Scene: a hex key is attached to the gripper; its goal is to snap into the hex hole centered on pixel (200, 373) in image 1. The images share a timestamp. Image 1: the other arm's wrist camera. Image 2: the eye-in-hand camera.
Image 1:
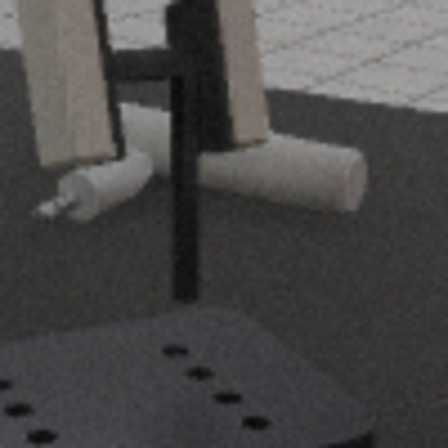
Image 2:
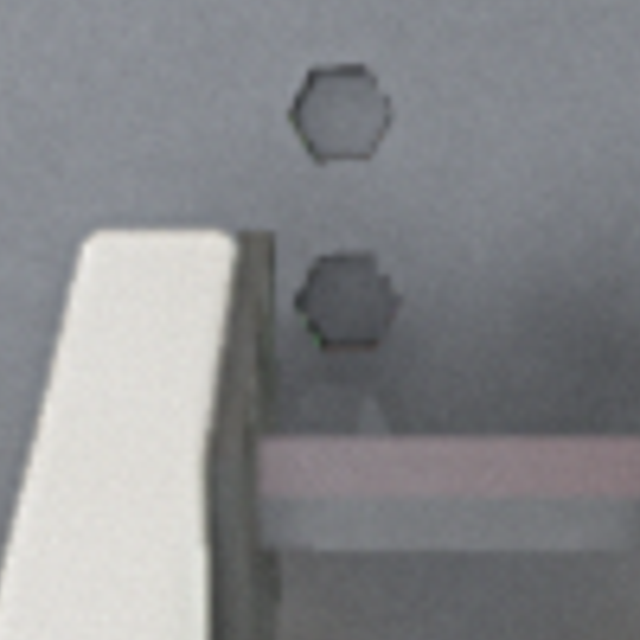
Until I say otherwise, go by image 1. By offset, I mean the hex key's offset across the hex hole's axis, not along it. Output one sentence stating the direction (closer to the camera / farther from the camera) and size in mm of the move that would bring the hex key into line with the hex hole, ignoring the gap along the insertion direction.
Move it 4.6 mm closer to the camera.

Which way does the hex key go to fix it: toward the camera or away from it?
Toward the camera, 4.6 mm.

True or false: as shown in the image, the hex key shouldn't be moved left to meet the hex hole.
True

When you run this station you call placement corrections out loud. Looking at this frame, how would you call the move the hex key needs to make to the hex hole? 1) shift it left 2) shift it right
2

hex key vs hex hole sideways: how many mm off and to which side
2.2 mm, left
